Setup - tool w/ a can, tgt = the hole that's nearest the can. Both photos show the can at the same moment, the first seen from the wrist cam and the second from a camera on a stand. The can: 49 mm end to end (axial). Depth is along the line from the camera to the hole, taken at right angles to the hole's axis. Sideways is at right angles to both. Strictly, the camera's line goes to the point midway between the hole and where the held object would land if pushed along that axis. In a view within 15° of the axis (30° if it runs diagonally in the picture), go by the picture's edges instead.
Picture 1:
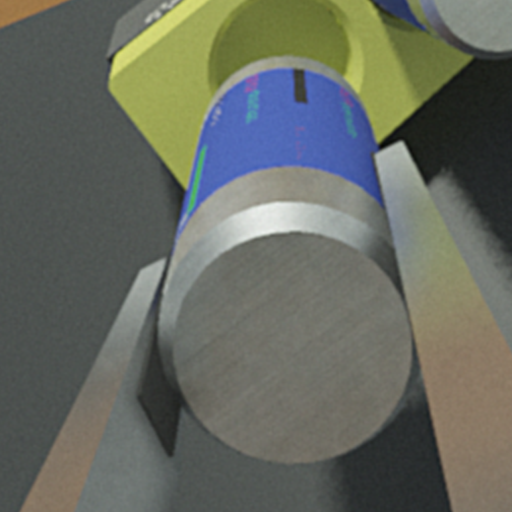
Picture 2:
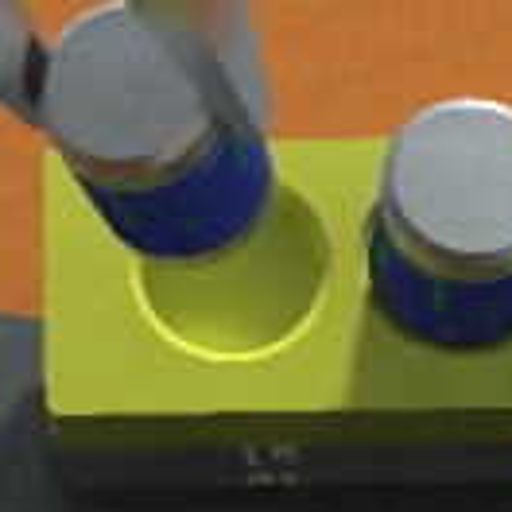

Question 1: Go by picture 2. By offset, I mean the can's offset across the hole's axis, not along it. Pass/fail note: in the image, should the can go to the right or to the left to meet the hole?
To the right
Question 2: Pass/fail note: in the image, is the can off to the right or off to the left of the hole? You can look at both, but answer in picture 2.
Off to the left
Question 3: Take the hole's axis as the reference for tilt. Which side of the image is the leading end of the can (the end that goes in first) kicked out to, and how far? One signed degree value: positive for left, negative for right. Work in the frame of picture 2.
-12°
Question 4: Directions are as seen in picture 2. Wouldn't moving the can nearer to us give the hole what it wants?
Yes
